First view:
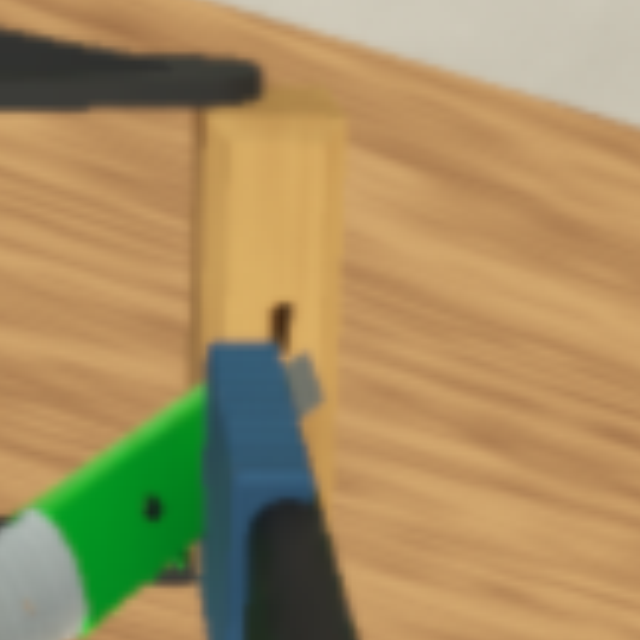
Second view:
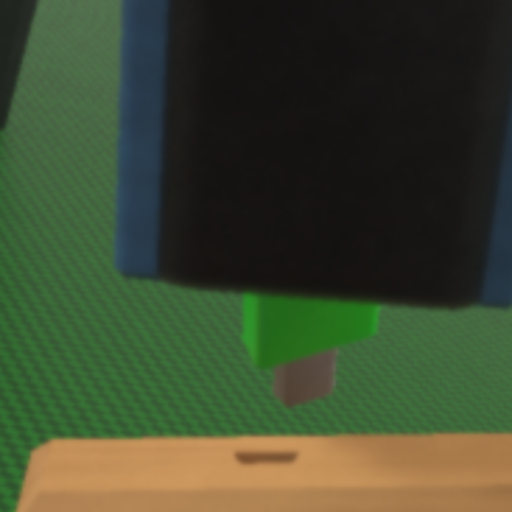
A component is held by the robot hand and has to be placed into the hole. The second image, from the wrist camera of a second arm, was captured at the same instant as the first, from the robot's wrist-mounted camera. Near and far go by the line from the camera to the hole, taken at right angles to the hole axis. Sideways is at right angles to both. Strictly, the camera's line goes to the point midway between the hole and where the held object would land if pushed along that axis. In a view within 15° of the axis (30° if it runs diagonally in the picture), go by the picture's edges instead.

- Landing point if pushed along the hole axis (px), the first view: [302, 361]
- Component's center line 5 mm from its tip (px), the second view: [308, 351]
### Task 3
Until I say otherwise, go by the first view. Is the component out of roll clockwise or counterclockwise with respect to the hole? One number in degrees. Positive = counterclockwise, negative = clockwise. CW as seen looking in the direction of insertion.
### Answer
22
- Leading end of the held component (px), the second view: [305, 393]
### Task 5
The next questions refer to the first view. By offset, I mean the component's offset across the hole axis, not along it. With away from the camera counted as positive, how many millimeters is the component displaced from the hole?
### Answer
3.4 mm
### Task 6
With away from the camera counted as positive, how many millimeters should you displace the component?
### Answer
-3.4 mm
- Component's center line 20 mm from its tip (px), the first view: [200, 459]
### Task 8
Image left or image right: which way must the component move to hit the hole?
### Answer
Image left
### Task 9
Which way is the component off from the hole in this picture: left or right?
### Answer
right
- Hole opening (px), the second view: [266, 457]
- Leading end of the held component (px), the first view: [308, 376]
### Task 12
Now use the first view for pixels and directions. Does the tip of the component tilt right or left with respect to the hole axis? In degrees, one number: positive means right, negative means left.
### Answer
29
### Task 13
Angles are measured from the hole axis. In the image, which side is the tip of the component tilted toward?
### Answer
Right
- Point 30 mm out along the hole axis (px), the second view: [254, 22]
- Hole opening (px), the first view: [280, 328]
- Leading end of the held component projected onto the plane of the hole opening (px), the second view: [306, 444]
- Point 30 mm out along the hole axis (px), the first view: [327, 451]
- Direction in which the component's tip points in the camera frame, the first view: [0.51, -0.23, 0.83]
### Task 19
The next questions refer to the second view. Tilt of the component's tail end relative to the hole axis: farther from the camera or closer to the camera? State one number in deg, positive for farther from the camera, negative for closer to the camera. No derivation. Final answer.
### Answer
-30
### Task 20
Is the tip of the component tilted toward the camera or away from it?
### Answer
away
